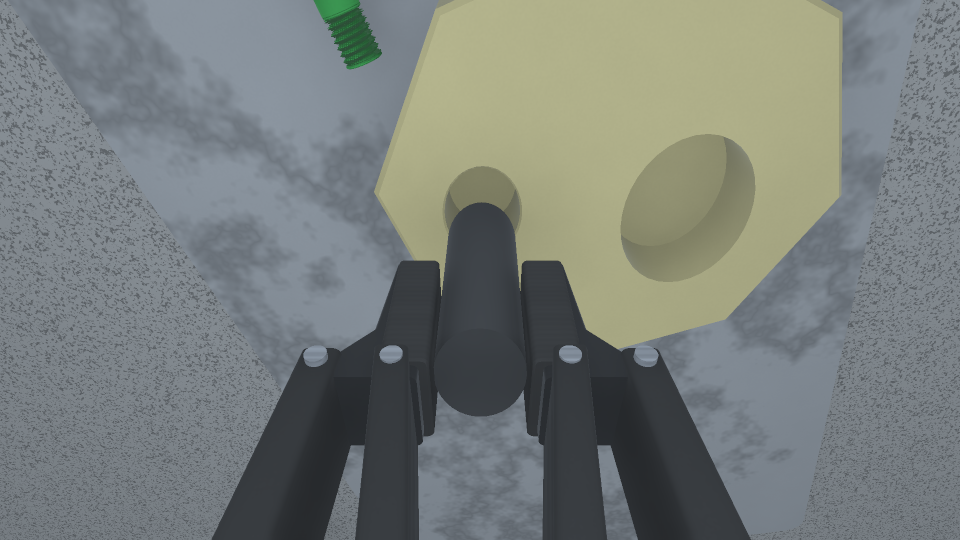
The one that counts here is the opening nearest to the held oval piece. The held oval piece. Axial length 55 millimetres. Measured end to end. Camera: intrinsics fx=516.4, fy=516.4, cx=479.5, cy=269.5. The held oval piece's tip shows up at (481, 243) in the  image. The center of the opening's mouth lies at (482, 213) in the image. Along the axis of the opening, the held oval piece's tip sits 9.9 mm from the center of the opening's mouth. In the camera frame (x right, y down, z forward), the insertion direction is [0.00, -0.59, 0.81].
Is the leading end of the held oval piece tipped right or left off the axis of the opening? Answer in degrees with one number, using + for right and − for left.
1

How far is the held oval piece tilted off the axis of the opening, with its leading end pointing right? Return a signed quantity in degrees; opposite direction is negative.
1

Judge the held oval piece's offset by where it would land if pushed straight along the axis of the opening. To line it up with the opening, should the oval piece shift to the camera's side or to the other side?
the camera's side

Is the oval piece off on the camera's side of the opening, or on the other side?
the other side

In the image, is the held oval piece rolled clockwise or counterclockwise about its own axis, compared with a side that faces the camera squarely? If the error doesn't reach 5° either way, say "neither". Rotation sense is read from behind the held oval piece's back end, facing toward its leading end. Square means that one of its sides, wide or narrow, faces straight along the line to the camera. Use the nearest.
neither
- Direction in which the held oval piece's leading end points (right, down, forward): [0.01, -0.59, 0.81]
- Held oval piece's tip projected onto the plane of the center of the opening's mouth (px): (481, 226)
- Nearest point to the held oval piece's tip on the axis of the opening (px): (482, 229)
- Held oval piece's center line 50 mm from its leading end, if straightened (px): (482, 358)
